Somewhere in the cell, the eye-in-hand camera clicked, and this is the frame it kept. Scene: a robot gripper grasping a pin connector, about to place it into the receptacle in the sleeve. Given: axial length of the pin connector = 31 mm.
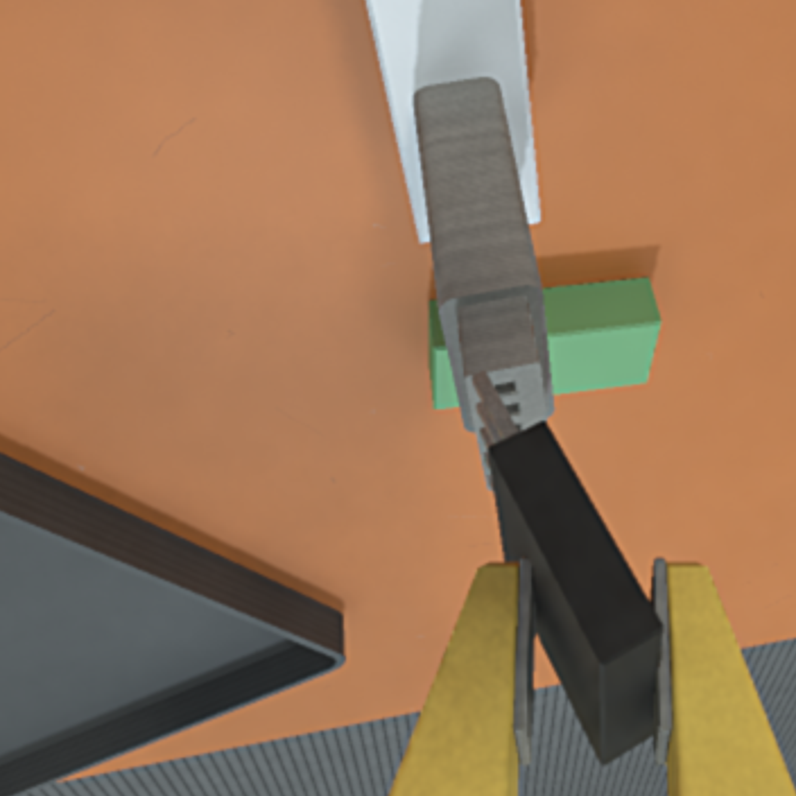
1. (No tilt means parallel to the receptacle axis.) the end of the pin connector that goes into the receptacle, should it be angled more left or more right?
right
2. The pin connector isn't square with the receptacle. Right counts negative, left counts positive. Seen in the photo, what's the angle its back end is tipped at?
-17°
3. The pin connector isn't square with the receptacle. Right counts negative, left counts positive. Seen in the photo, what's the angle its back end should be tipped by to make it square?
17°
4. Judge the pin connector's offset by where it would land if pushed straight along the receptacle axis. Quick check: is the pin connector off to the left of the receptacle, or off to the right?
It's off to the left.
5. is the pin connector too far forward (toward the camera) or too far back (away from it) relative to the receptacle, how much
too far forward, 20.4 mm
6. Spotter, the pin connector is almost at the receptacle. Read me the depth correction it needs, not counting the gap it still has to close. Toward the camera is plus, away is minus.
-20.4 mm
